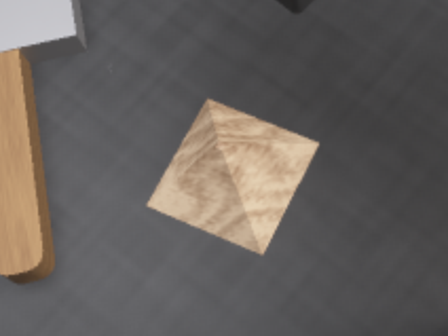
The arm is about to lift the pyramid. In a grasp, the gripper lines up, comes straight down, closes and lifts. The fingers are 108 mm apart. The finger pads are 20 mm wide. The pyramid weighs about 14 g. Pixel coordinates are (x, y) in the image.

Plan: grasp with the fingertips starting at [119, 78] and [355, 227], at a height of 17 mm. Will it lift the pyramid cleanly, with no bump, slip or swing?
No
